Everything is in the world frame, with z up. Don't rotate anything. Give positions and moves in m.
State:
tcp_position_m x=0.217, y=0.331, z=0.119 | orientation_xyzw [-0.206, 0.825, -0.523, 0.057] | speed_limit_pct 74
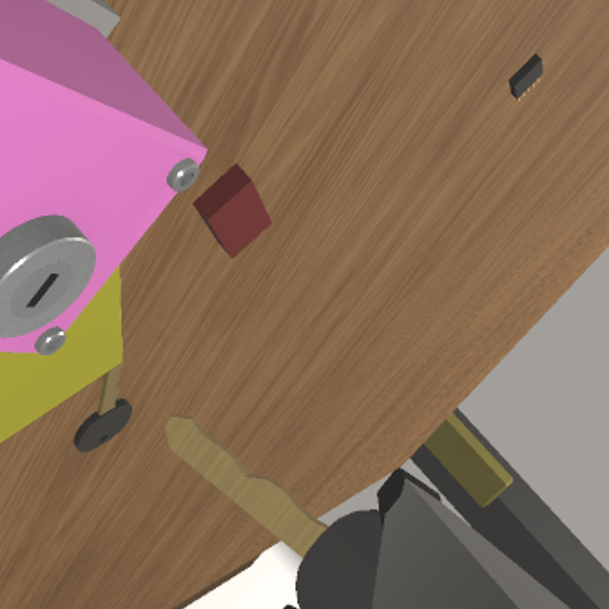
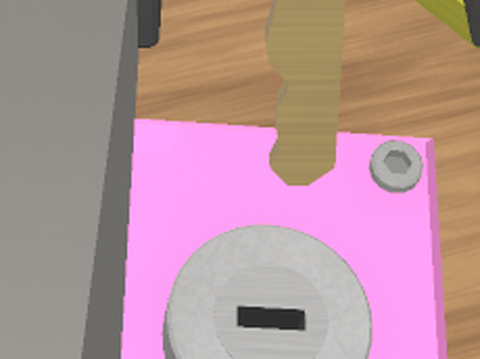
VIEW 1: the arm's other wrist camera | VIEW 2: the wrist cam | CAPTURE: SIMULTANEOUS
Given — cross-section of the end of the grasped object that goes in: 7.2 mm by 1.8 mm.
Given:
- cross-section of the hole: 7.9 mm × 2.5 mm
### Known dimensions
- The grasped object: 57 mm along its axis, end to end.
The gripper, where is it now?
x=0.217, y=0.331, z=0.119
